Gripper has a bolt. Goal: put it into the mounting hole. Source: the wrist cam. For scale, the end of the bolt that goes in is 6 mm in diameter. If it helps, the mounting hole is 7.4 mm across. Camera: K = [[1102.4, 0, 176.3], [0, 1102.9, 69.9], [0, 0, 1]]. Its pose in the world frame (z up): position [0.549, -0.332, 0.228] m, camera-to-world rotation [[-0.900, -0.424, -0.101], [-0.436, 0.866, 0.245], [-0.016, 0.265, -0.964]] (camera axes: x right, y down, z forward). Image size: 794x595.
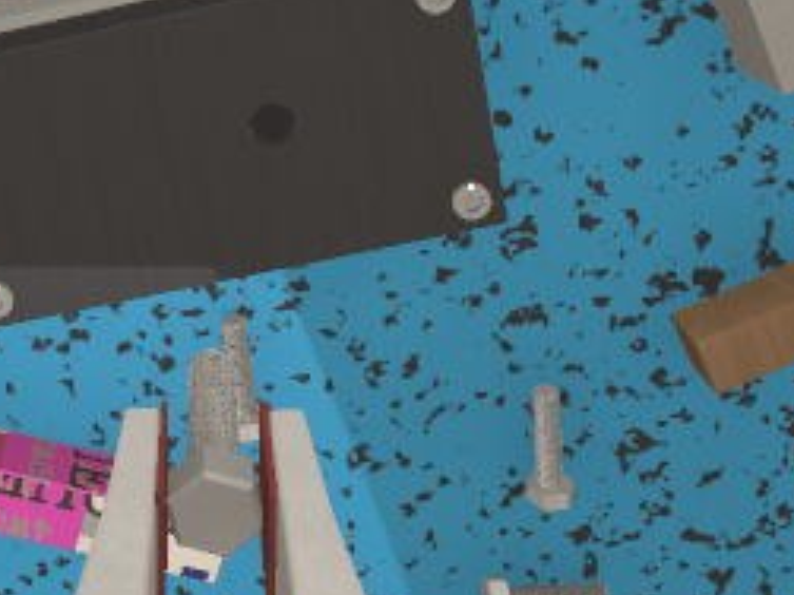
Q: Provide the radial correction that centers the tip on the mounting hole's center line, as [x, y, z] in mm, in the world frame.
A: [-2.2, -19.7, 0.0]
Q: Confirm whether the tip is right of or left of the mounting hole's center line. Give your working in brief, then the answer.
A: Tip at (211, 369), mounting hole at (272, 125)
Gap along the axis ≈ 48.0 mm
Pushed straight in, it lands at (207, 219)
Its miss has a component of 75.1 px left
Scale that way ≈ 6.02 px/mm
Offset = 75.1 / 6.02 = 12.5 mm
=> left
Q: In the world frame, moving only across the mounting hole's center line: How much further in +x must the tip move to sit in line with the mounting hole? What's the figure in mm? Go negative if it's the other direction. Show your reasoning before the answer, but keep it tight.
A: Move right ≈ 12.5 mm, along [-0.84, -0.54, 0.00]
Move away from the camera ≈ -15.4 mm, along [-0.54, 0.84, 0.00]
x: 12.5 × -0.84 + -15.4 × -0.54 = -2.2 mm
=> -2.2
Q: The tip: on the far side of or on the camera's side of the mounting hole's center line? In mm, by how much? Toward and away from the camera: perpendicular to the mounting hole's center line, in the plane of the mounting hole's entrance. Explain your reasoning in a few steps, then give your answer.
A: Tip at (211, 369), mounting hole at (272, 125)
Gap along the axis ≈ 48.0 mm
Pushed straight in, it lands at (207, 219)
Its miss has a component of 86.9 px away from the camera
Scale that way ≈ 5.65 px/mm
Offset = 86.9 / 5.65 = 15.4 mm
=> 15.4 mm to the far side
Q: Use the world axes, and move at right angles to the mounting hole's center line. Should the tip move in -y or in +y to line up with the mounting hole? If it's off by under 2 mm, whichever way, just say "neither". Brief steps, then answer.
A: Move right ≈ 12.5 mm, along [-0.84, -0.54, 0.00]
Move away from the camera ≈ -15.4 mm, along [-0.54, 0.84, 0.00]
y: 12.5 × -0.54 + -15.4 × 0.84 = -19.7 mm
=> -y
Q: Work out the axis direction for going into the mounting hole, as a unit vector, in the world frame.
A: [0.00, 0.00, -1.00]
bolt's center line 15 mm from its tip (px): (213, 439)
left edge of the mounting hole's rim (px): (250, 127)
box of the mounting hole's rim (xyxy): [250, 103, 295, 146]
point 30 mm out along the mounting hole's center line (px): (287, 192)
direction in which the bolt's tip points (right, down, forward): [0.02, -0.27, 0.96]
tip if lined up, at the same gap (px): (299, 247)
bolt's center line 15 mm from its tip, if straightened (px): (213, 438)
